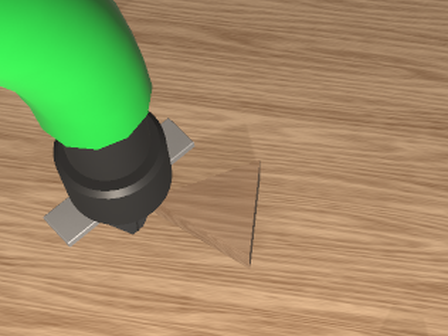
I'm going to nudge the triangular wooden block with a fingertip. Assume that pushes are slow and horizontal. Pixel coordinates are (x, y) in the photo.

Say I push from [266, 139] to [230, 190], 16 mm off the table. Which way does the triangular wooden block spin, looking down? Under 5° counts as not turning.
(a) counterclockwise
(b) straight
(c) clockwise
c
